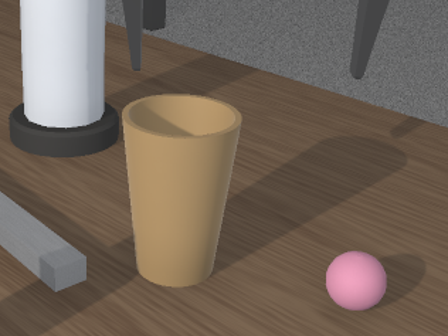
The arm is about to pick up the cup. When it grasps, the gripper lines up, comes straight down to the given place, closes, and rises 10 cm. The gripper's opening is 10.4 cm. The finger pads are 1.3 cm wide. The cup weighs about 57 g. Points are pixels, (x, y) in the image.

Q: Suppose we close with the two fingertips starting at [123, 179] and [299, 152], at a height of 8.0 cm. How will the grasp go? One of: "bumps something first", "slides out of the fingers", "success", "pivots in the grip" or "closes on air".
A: slides out of the fingers
